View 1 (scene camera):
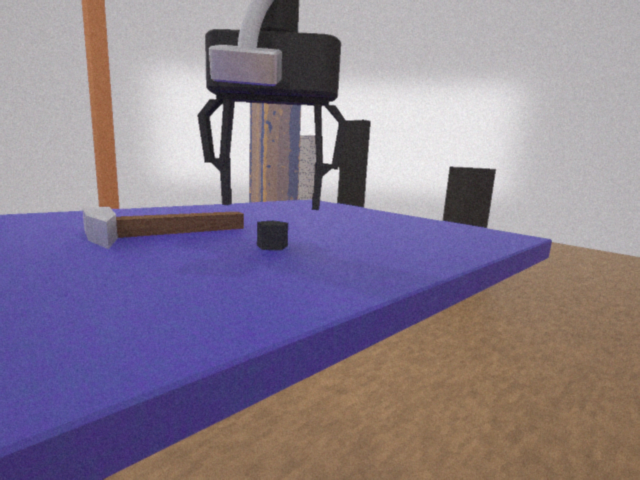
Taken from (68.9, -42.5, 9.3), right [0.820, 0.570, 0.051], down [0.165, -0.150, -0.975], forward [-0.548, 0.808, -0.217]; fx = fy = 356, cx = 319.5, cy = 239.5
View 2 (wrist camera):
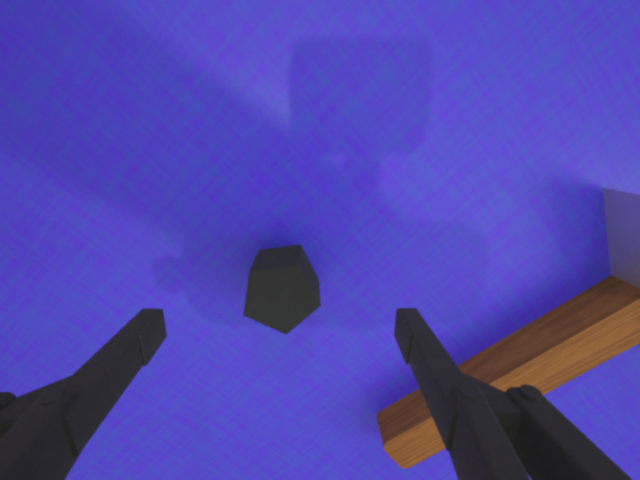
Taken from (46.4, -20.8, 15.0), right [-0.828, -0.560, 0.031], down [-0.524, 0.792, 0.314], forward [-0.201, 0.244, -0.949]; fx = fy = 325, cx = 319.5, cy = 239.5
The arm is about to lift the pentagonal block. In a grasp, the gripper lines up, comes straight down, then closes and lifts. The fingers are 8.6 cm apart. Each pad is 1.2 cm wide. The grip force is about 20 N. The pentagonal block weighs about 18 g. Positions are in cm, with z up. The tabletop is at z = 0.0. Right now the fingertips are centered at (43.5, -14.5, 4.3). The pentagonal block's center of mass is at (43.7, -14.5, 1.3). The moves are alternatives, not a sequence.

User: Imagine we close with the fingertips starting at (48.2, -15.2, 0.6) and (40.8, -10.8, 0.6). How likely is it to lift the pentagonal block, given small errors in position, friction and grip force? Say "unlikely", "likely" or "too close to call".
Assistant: unlikely

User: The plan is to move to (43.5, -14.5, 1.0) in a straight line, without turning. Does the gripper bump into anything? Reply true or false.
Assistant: false

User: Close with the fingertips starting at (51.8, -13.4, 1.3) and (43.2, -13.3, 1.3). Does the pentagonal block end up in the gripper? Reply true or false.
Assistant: false

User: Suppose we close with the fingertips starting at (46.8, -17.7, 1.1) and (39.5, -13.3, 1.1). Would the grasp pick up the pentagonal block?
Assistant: Yes.

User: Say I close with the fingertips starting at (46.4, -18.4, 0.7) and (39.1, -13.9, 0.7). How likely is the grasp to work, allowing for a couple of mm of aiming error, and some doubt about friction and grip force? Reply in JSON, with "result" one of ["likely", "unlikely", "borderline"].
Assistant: {"result": "borderline"}

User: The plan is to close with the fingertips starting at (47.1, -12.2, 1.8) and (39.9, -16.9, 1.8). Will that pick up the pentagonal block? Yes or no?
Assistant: Yes

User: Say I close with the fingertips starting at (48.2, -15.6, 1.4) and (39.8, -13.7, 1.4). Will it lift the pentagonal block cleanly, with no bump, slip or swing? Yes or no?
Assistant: Yes

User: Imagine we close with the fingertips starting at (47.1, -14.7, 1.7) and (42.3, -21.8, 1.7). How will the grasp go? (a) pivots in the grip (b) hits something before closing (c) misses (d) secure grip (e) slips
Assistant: c

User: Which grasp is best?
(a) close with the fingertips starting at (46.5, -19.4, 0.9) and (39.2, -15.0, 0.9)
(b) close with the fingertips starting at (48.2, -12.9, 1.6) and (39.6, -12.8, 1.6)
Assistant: (b)
